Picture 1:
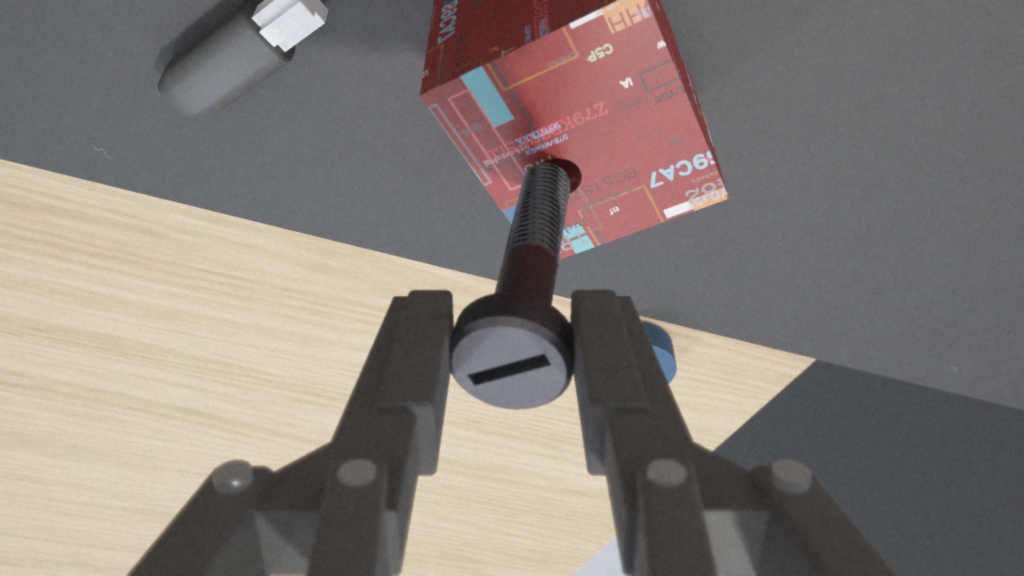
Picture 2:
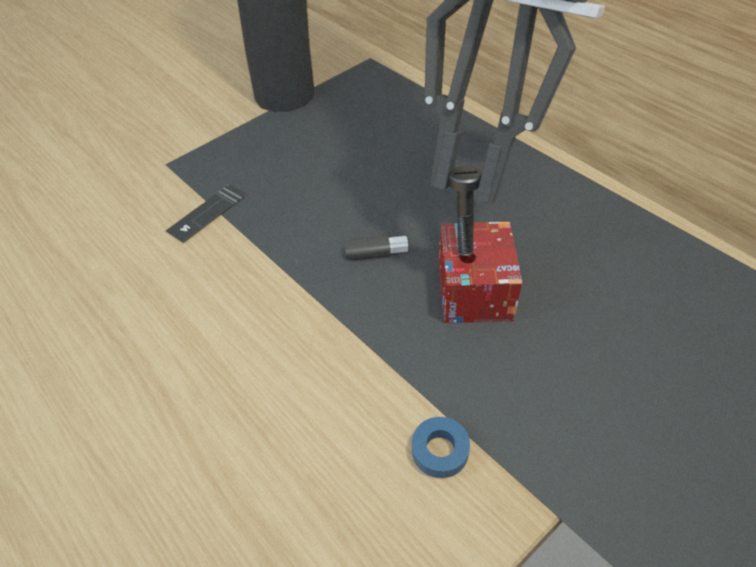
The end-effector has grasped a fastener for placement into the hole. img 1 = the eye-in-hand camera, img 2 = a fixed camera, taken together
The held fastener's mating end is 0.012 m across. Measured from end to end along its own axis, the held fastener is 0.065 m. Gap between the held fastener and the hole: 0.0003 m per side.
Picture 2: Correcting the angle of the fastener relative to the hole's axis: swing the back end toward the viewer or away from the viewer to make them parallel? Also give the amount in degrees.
11.0° toward
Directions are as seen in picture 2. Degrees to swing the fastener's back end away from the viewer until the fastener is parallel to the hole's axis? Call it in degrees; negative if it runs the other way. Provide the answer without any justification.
-11.0
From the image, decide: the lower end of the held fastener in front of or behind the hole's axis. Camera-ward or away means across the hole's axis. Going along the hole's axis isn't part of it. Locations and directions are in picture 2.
behind
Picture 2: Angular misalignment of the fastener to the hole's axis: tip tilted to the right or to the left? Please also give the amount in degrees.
4.9° right
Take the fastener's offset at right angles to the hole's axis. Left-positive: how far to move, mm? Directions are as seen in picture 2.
-2.1 mm
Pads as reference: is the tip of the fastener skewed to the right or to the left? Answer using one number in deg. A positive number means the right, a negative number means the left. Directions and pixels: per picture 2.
8.0
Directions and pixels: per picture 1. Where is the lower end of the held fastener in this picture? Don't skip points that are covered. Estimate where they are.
(546, 183)
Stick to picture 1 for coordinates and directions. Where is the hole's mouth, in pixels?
(556, 178)
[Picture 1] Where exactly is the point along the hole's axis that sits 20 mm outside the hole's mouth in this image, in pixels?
(560, 233)
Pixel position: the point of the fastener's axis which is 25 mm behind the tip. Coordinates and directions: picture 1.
(534, 241)
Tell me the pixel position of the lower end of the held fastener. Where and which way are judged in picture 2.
(465, 251)
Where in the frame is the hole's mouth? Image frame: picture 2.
(467, 257)
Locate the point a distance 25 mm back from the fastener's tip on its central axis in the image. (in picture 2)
(465, 222)
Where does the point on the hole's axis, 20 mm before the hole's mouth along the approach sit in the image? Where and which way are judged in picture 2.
(469, 238)
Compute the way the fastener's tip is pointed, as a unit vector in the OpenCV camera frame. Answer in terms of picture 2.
[0.09, 0.78, 0.62]
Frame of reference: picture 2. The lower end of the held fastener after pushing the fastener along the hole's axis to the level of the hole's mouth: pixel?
(465, 254)
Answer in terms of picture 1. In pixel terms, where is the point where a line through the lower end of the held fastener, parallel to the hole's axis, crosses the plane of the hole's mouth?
(546, 173)
